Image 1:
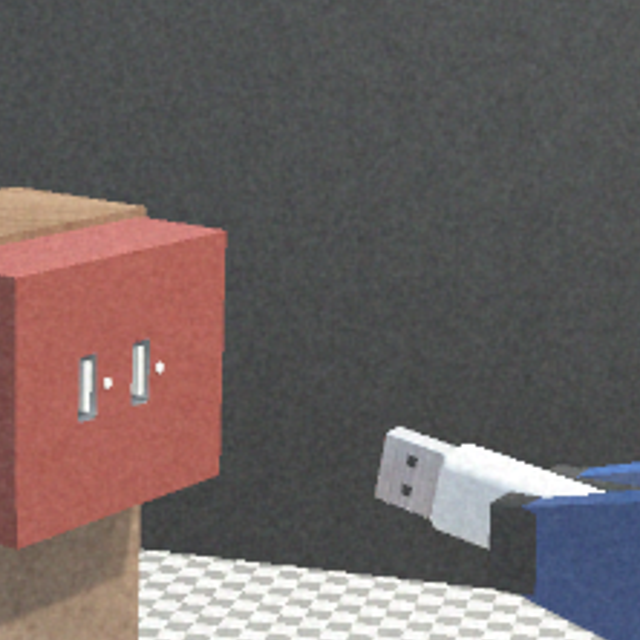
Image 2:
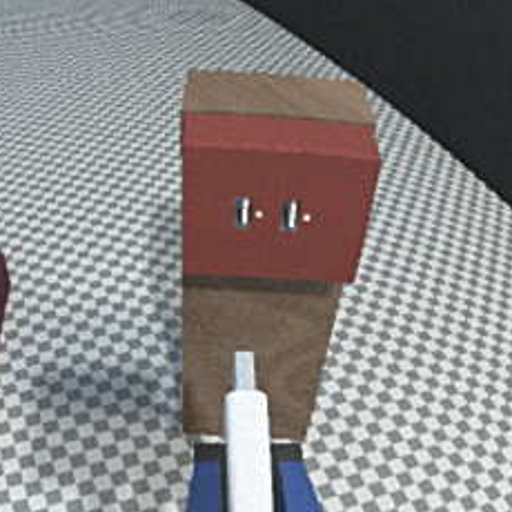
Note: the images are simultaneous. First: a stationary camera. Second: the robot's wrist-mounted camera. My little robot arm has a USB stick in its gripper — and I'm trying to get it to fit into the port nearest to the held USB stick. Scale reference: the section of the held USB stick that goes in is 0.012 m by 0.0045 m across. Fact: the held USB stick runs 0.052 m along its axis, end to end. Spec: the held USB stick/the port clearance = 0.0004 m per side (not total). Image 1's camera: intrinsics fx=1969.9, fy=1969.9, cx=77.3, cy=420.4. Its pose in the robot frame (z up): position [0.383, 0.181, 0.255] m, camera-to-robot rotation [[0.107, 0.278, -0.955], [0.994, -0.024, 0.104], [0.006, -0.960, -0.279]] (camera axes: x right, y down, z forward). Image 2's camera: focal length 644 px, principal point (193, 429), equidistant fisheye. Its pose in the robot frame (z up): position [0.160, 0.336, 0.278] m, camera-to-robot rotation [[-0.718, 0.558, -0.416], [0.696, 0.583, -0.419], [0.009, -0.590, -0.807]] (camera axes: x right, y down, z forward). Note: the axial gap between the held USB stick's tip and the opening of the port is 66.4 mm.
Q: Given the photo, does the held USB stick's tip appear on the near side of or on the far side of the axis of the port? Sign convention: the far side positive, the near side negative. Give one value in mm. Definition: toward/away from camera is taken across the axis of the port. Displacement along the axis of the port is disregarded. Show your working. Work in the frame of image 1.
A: Image 1: tip at (386, 461), port at (87, 388)
Image 2: tip at (242, 364), port at (242, 213)
Let g be the gap along the axis, d the offset away from image 1's camera, and s the offset downward in image 1
s ≈ 0.5 mm
In image 1 it looks 51.9 mm out along the axis: 0.78 g + 0.63 d = 51.9
In image 2 it looks 0.4 mm across the axis (right is positive): 0.92 d - 0.39 s = 0.4
Solving: g = 66.0 mm, d = 0.6 mm
Answer: +0.6

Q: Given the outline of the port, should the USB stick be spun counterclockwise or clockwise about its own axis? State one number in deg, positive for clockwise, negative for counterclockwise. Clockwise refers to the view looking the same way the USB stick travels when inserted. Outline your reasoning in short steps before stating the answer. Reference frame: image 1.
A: Across its tip, its midline runs from (380, 494) to (392, 428)
Matched to the port, that would run from (380, 494) to (392, 428)
So it's rolled about 0°
Answer: 0

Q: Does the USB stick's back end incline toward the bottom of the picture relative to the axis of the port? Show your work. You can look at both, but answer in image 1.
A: Tip at (386, 461)
10 mm back along its center line: (438, 481)
If it were straight, that would be at (437, 473)
The difference has a component of 6.8 px toward the bottom of the picture
At about 6.04 px/mm, that's 6.8 / 6.04 = 1.1 mm
Its back end leans asin(1.1 / 10) = 6° that way, so its tip points toward the top of the picture
Answer: Yes
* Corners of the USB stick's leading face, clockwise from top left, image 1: (385, 431), (399, 425), (387, 490), (373, 497)
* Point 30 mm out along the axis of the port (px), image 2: (242, 270)
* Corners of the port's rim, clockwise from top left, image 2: (235, 196), (251, 197), (249, 229), (233, 228)
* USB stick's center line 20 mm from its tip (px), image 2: (245, 433)
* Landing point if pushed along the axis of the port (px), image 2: (243, 214)
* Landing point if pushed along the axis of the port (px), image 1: (89, 391)
